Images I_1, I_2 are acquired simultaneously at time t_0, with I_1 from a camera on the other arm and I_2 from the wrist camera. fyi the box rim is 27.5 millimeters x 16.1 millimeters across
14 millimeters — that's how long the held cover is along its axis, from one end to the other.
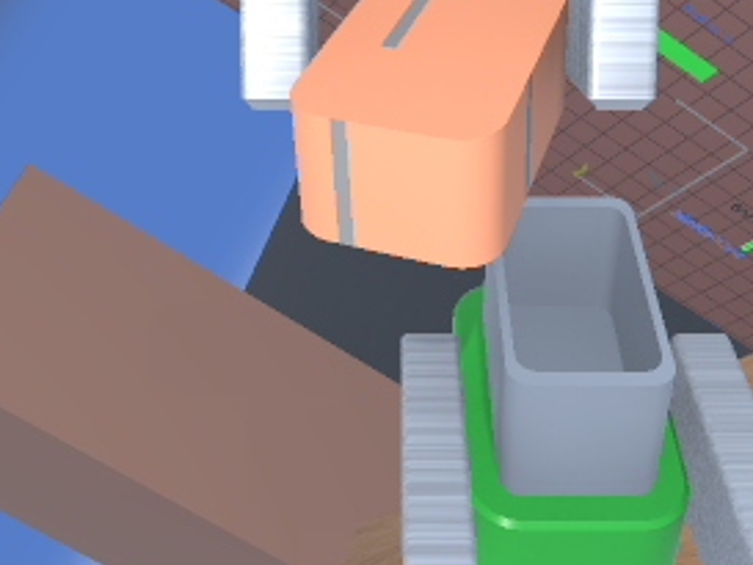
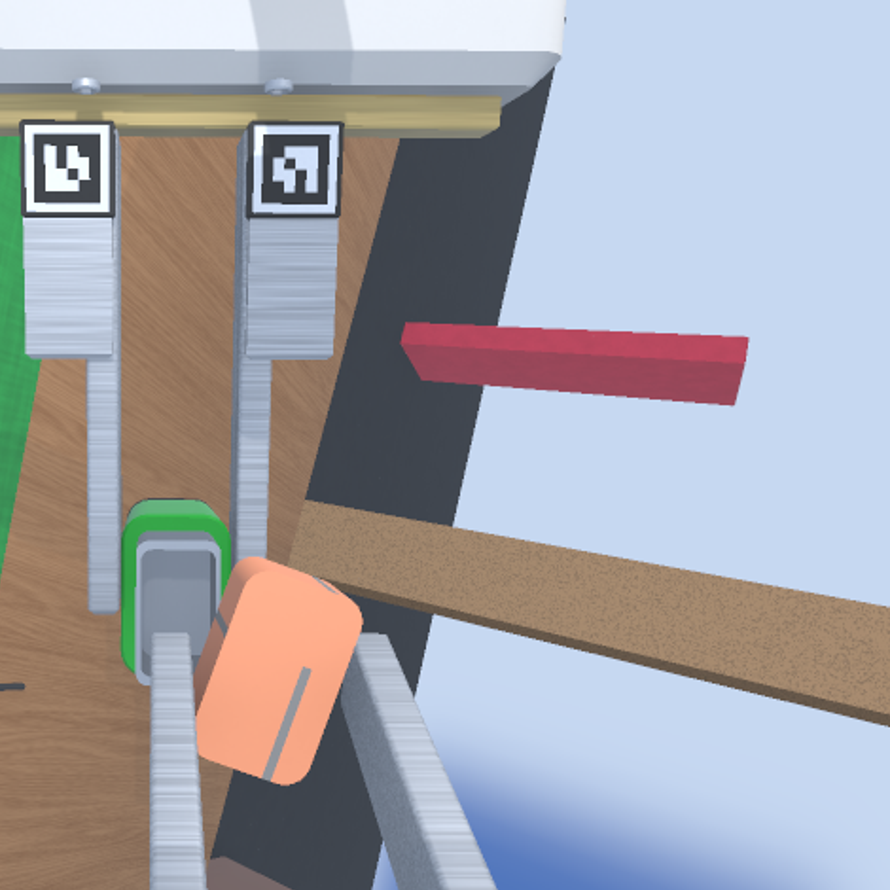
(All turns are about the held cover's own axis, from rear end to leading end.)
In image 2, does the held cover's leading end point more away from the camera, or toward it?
Away
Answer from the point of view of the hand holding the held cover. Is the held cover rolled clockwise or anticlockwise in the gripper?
Clockwise
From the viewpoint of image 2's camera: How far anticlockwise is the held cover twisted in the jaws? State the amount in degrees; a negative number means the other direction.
-20
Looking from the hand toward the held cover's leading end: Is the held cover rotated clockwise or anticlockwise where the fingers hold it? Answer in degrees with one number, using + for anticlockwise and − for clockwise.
-20
